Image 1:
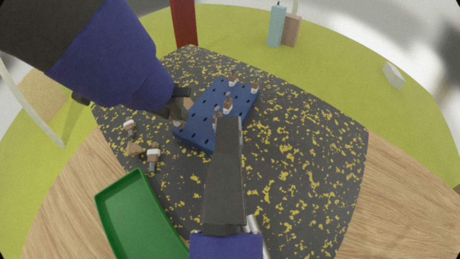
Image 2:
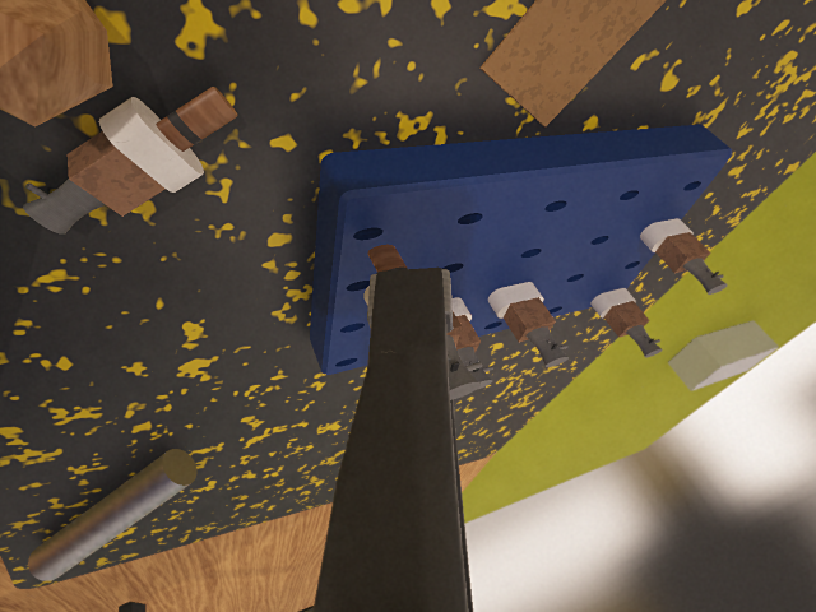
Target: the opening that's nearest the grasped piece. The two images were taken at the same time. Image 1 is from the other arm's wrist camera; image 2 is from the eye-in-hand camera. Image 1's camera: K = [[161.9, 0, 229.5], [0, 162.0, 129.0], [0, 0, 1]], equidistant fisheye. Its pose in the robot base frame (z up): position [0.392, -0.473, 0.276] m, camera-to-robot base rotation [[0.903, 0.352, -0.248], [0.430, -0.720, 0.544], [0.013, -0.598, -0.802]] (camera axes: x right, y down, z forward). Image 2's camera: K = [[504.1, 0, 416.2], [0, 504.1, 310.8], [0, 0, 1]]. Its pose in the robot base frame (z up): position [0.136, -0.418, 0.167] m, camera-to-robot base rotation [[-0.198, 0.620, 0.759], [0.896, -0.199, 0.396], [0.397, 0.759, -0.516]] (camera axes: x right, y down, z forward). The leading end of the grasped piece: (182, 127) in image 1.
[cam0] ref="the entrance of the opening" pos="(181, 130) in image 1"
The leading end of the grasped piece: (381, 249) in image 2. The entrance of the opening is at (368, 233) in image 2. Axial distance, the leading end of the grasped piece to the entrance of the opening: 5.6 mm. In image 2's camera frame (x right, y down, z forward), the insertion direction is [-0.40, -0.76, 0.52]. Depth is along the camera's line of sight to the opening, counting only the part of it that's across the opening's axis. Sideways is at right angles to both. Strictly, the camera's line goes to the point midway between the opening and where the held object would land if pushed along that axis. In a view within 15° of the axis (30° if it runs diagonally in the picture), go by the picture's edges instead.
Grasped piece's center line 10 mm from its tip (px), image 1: (180, 123)
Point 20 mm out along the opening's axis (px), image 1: (178, 122)
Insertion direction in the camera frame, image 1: [-0.01, 0.60, 0.80]
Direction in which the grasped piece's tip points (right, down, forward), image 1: [0.05, 0.62, 0.79]
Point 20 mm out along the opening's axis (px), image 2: (391, 278)
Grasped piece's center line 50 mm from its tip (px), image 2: (448, 369)
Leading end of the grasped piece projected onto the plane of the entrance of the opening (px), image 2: (375, 238)
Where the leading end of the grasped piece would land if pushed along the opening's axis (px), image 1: (183, 129)
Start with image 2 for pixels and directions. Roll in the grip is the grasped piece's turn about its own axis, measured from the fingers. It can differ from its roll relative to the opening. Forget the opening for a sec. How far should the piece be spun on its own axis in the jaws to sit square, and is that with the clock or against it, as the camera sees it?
15 degrees against the clock
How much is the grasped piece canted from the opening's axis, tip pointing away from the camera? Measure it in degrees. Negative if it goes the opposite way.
3
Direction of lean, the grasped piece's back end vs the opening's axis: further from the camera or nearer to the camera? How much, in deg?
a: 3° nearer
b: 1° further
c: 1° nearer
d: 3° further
a
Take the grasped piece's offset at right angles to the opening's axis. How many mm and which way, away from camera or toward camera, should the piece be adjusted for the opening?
3.3 mm toward the camera.
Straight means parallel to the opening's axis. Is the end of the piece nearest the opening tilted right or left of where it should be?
left
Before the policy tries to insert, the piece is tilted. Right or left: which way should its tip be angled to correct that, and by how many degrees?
Right, 2 degrees
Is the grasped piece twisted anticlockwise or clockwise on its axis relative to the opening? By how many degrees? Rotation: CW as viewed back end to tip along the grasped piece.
Anticlockwise, 3°
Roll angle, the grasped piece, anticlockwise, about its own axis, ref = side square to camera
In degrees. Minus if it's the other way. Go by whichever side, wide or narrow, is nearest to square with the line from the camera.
-25
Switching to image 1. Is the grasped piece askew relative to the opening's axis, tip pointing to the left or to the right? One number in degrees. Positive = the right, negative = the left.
2
